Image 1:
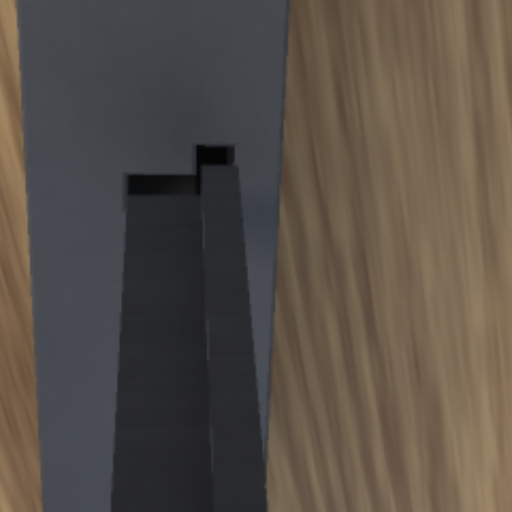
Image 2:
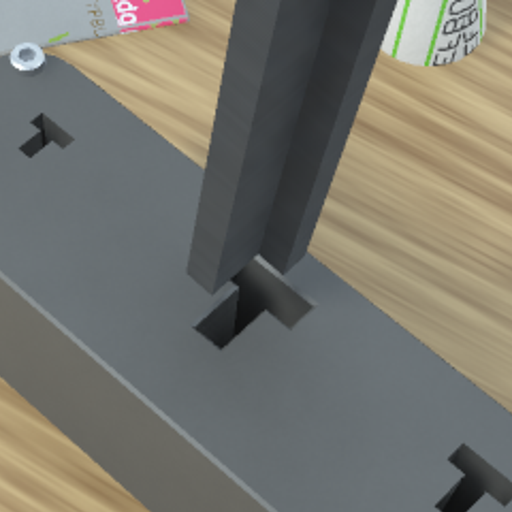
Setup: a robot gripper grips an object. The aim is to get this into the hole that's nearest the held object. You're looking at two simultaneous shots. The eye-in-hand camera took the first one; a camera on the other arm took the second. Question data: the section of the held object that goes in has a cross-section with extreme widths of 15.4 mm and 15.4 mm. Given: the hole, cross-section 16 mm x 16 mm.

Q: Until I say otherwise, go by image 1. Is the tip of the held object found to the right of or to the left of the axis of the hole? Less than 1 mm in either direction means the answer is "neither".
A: neither
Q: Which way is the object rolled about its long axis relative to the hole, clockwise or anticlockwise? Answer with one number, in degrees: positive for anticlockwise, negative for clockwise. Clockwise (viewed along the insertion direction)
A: +1
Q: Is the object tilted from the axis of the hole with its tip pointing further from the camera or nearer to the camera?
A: Nearer
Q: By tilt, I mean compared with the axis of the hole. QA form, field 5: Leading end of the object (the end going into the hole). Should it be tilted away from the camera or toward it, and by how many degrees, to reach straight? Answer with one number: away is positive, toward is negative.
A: 5°
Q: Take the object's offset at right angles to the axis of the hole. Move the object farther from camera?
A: Yes
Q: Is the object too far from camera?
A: No
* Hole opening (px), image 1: (179, 193)
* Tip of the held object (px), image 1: (182, 206)
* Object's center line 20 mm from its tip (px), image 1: (183, 306)
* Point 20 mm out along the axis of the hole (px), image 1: (178, 275)
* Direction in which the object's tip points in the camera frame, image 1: [-0.02, -0.48, 0.88]
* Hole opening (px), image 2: (242, 304)
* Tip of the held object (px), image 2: (232, 256)
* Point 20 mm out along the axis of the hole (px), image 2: (254, 217)
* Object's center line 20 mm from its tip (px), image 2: (255, 165)
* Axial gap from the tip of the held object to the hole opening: 8.3 mm
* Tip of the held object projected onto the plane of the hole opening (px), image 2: (229, 290)
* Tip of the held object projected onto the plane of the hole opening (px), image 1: (182, 174)
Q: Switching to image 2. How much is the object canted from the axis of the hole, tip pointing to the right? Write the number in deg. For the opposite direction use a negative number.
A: -5
